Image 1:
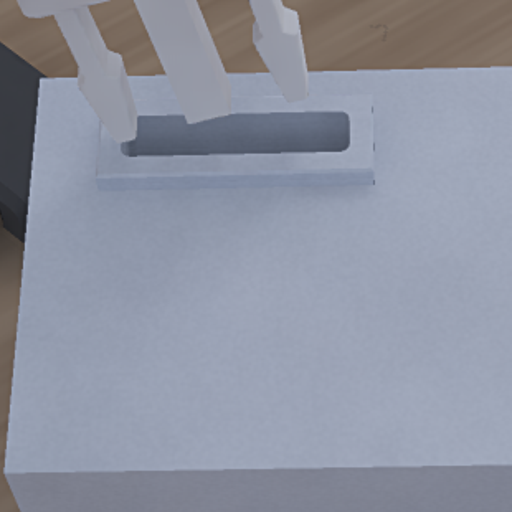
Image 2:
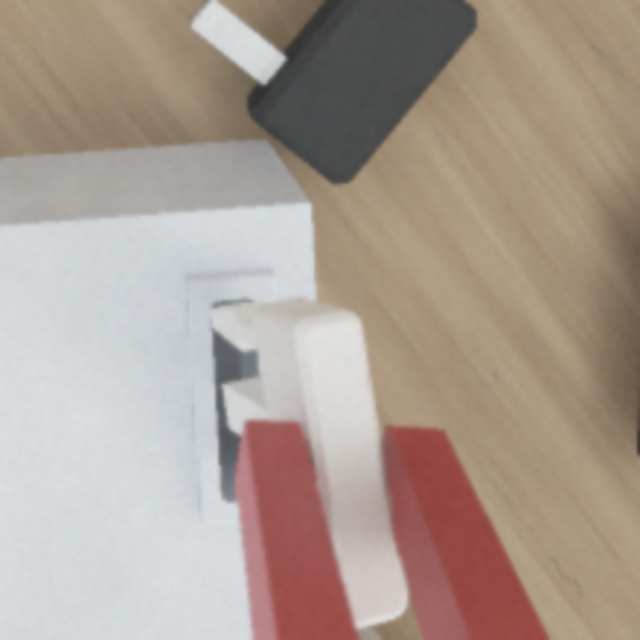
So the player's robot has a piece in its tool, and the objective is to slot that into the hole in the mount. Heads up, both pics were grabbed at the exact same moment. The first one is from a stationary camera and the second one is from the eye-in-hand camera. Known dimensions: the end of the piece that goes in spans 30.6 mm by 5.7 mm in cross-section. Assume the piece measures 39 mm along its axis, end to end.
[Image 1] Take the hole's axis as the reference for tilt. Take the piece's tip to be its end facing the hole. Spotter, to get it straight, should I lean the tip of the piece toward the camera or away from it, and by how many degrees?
Away from the camera, 13.2°

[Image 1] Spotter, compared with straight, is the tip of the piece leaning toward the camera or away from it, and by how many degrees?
Toward the camera, 13.2°

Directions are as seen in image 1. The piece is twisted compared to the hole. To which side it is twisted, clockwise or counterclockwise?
Counterclockwise

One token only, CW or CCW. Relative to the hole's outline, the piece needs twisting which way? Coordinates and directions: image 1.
CW

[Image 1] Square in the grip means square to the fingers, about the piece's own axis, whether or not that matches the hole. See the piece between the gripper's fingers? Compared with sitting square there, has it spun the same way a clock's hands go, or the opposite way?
It has spun the opposite way to a clock's hands, by 12.1°.

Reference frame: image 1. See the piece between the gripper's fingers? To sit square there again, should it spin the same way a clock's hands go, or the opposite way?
It should spin the same way as a clock's hands, by 12.1°.

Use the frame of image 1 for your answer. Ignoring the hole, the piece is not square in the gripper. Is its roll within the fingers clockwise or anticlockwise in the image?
Anticlockwise

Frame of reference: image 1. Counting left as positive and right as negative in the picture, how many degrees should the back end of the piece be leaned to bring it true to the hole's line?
-12.2°

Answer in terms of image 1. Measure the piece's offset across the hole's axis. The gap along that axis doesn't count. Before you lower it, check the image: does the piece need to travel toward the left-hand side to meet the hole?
No
